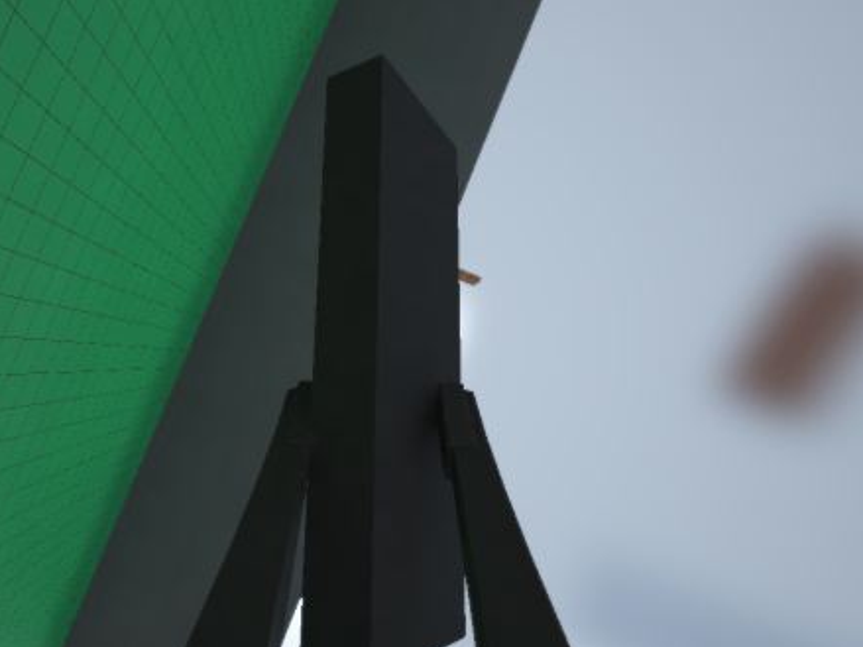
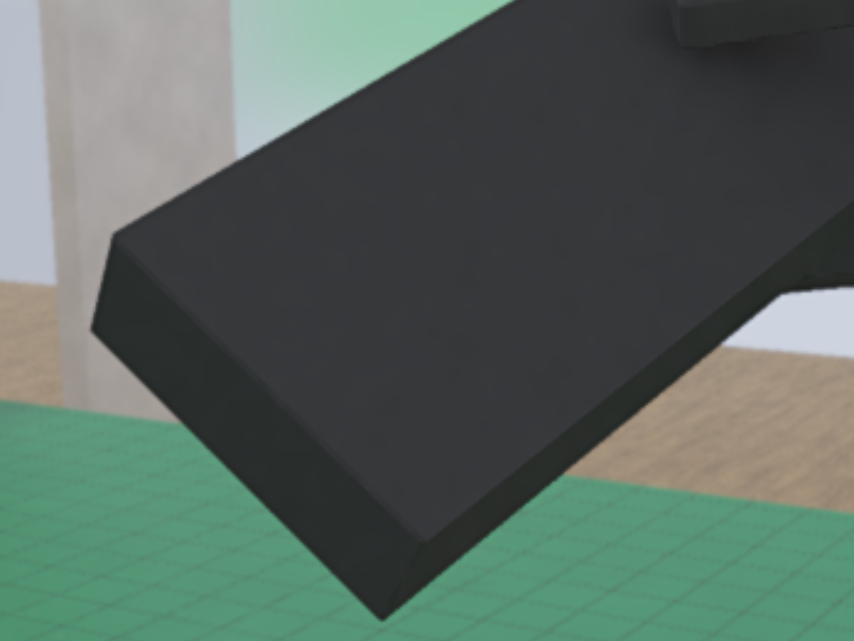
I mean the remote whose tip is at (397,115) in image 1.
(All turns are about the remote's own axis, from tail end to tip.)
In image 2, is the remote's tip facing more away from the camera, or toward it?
toward
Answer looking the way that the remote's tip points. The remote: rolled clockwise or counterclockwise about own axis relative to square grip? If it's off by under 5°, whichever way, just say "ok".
counterclockwise
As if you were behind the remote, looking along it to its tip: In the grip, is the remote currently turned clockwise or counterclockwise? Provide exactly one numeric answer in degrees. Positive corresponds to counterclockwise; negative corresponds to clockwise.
30
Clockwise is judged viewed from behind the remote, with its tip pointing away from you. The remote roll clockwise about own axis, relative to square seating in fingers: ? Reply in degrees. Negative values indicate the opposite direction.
-30
